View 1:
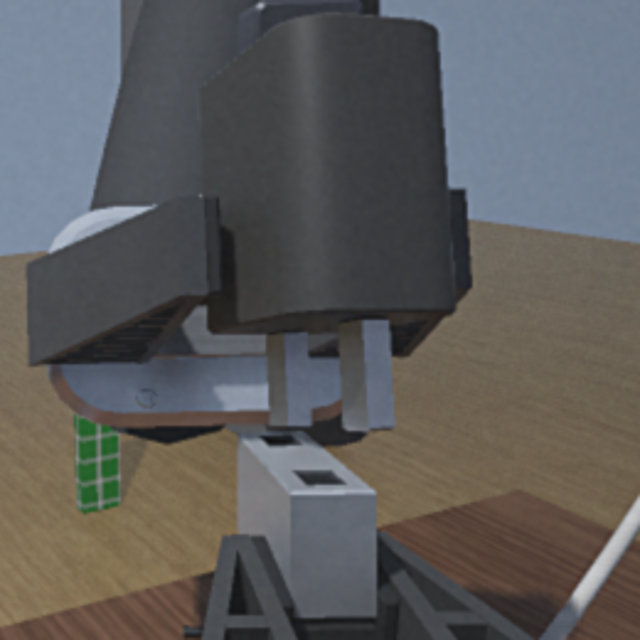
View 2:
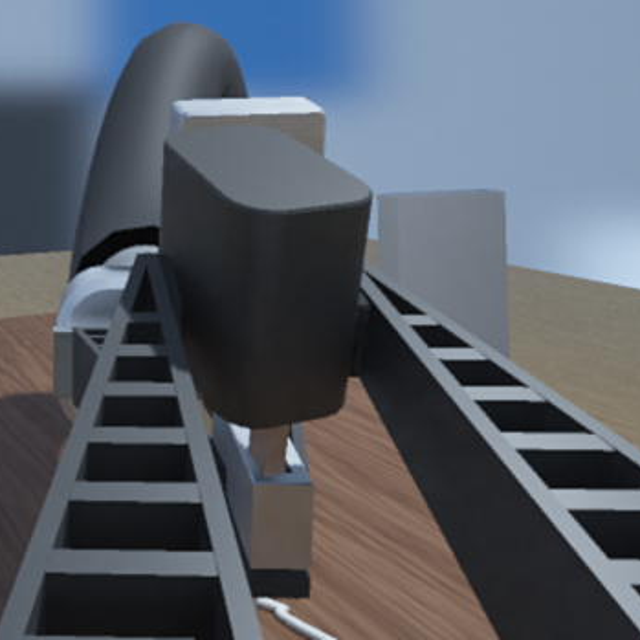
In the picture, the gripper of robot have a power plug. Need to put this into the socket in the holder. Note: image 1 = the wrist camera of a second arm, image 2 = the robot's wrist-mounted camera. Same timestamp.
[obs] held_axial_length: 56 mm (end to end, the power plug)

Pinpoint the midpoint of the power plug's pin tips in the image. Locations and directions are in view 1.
[326, 429]

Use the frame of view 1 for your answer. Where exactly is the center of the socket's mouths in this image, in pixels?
[298, 457]

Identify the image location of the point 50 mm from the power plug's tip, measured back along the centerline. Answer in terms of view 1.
[309, 102]

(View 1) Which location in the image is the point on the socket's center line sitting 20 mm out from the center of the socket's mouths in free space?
[297, 321]

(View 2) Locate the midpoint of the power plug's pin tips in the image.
[237, 421]

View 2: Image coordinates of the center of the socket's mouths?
[257, 427]

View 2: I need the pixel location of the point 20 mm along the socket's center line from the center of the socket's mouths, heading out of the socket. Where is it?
[260, 333]

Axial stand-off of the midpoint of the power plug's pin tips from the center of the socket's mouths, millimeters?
3 mm

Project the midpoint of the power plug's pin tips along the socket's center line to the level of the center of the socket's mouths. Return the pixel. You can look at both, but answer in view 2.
[236, 437]

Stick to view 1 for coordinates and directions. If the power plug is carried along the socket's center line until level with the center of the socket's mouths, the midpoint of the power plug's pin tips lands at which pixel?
[326, 450]

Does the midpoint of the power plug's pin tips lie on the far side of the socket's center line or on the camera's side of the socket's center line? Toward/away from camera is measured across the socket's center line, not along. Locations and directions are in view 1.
far side

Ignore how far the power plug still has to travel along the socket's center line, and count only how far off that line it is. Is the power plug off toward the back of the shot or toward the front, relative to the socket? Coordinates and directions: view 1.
Toward the back

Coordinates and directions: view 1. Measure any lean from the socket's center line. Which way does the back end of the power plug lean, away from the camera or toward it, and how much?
Away from the camera, 10.7 degrees.

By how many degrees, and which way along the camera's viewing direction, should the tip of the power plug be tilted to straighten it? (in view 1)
10.7° away from the camera

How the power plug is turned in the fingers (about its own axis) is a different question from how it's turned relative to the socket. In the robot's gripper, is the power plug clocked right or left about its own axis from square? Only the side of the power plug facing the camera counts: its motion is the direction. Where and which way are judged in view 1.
right

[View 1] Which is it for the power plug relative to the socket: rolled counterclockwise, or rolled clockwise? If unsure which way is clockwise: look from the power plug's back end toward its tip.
counterclockwise

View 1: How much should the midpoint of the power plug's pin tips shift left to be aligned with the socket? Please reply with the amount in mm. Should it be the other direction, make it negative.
4

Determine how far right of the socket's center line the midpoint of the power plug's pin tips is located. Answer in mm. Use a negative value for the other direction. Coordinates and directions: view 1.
4

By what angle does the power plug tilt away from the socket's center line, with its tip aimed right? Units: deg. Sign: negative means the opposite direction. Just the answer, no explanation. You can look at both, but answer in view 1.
2.7

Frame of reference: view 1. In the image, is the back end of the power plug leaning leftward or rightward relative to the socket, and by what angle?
Leftward, 2.7°

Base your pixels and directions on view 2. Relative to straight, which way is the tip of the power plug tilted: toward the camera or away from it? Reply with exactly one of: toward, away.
away

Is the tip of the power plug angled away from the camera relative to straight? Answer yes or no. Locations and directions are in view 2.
yes
